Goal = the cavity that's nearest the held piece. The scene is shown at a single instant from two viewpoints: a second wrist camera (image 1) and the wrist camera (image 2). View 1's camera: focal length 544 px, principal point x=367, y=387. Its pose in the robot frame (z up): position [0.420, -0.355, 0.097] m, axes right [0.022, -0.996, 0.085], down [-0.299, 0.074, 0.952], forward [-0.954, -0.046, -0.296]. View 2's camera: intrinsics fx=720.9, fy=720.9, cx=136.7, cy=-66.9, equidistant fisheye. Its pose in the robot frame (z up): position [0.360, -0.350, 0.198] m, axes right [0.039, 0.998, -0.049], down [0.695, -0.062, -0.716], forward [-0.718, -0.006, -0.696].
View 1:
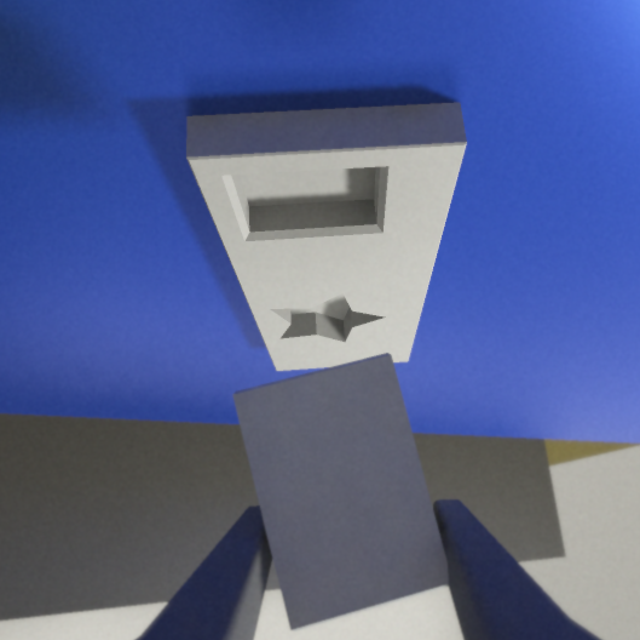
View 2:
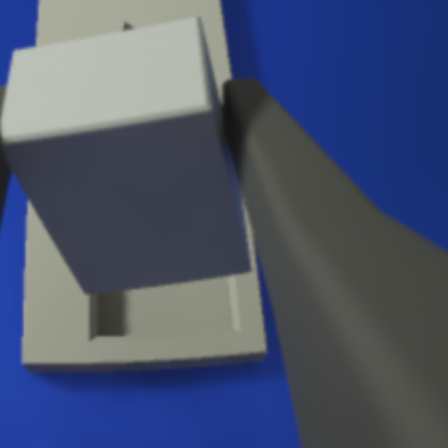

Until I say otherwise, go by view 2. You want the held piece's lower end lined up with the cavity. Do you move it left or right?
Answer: left

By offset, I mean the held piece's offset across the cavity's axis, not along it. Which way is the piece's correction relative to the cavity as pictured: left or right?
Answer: Left

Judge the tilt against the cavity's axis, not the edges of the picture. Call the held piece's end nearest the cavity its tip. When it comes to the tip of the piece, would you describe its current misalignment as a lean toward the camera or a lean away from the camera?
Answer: Toward

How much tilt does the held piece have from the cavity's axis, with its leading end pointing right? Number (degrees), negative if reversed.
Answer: 10.4

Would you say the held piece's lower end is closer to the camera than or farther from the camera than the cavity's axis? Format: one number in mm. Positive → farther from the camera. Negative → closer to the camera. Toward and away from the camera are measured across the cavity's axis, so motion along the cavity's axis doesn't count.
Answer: -4.4

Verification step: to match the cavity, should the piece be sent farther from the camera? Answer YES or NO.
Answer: YES

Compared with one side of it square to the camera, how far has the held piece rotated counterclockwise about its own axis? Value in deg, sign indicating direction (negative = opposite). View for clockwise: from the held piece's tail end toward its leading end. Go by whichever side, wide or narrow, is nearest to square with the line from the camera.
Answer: -15.4
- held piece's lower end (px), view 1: x=314, y=377
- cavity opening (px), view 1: x=310, y=207
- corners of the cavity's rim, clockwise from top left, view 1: x=230, y=180, x=381, y=171, x=377, y=229, x=249, y=237
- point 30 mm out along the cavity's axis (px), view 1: x=317, y=314
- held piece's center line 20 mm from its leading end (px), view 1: x=336, y=465
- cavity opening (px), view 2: x=162, y=289
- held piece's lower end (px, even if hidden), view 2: x=166, y=242
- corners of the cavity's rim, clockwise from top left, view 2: x=94, y=252, x=225, y=244, x=233, y=327, x=96, y=335
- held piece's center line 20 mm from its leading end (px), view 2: x=143, y=184
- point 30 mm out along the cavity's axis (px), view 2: x=159, y=251
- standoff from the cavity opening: 47.1 mm
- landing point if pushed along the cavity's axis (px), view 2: x=168, y=305
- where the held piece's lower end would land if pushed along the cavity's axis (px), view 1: x=303, y=196

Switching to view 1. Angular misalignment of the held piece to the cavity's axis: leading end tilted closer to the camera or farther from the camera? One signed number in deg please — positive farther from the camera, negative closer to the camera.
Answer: -12.2

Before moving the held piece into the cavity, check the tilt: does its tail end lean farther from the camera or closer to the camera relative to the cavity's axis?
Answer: farther

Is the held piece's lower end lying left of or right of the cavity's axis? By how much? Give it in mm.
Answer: 1.6 mm left
